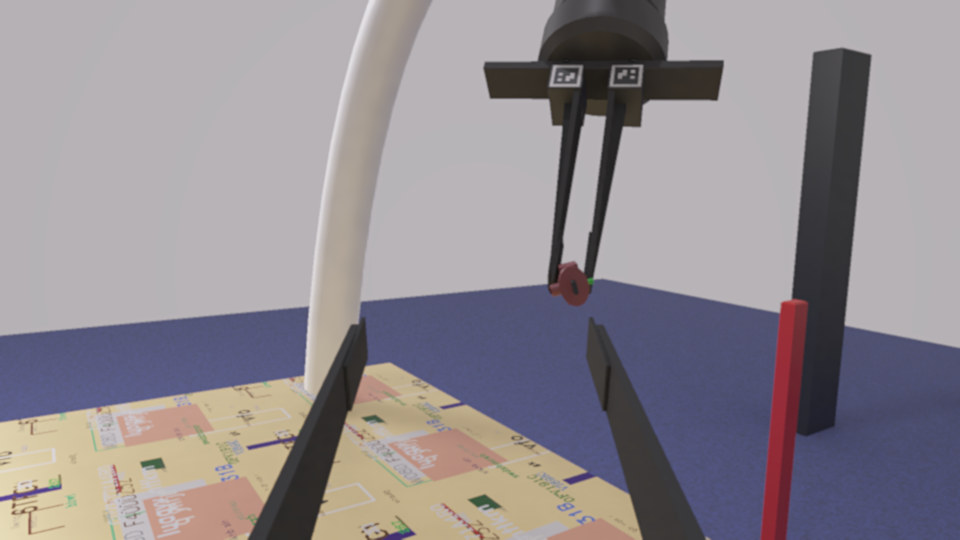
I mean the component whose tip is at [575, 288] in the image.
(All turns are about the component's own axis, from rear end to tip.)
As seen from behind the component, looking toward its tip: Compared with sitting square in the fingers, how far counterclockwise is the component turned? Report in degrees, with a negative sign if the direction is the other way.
-18
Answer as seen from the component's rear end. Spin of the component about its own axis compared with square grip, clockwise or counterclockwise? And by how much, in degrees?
Clockwise, 18°
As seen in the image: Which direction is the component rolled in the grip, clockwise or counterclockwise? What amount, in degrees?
Counterclockwise, 18°
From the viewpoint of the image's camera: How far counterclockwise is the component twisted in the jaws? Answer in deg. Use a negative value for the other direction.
18
